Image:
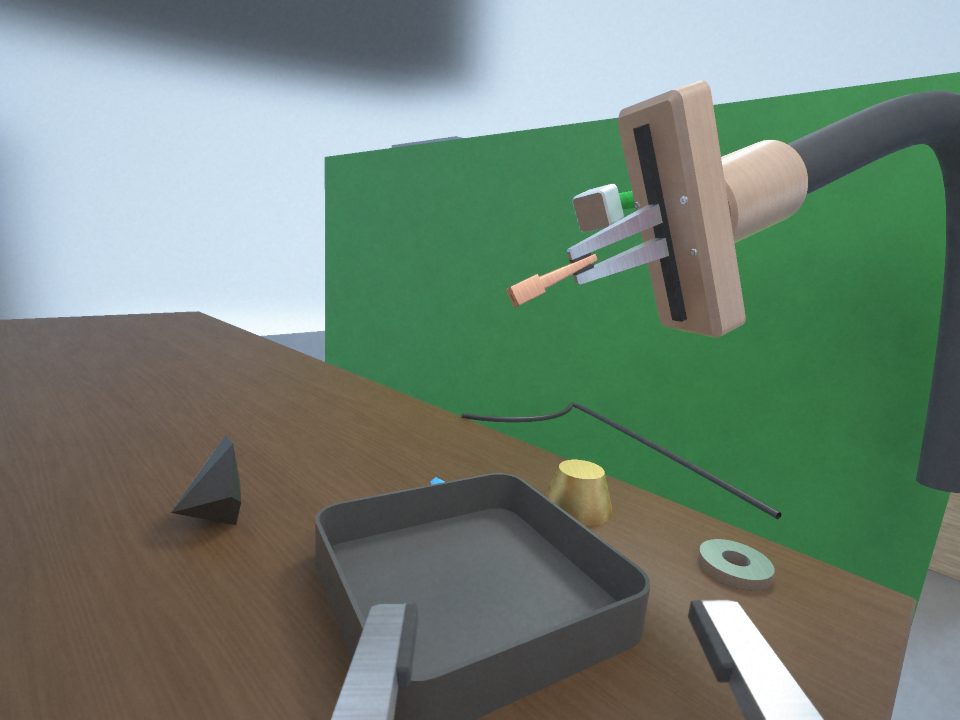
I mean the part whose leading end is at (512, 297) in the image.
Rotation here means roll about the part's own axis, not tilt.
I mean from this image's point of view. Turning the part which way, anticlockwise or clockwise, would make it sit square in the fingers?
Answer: Clockwise
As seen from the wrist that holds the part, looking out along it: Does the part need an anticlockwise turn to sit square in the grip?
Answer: Yes
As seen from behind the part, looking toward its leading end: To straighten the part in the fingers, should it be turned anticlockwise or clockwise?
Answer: Anticlockwise
